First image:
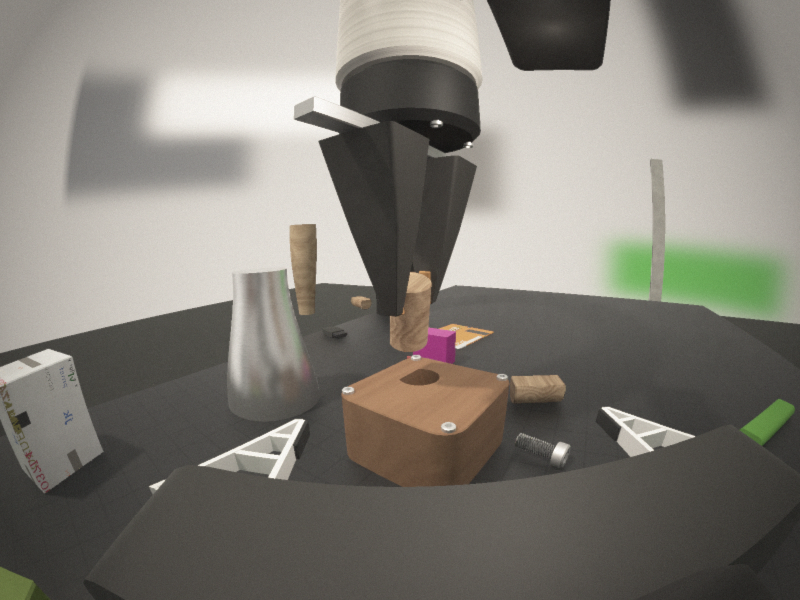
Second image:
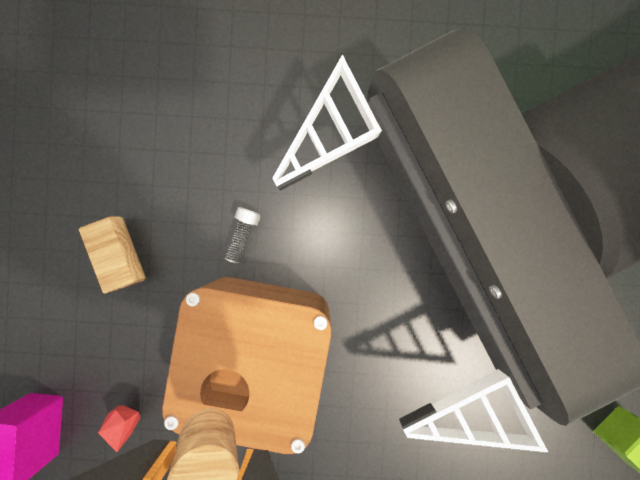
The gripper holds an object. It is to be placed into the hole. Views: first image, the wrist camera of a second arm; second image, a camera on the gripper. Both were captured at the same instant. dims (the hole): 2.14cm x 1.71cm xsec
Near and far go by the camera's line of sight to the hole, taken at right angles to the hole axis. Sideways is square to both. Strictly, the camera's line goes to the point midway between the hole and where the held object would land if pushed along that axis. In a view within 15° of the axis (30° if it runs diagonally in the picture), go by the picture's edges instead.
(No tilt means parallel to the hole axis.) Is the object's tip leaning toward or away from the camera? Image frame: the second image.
It's leaning away from the camera.

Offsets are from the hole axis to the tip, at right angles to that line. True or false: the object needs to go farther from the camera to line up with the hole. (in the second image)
False

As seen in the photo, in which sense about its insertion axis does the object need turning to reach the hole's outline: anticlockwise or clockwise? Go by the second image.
clockwise

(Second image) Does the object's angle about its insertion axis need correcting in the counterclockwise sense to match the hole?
No.

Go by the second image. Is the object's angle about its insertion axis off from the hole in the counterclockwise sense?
Yes.

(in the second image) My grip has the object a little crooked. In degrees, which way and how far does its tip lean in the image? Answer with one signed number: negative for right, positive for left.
10°

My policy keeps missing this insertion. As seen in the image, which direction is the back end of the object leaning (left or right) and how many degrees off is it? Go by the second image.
Right, 10 degrees

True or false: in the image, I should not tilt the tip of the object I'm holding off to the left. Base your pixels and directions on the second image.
True
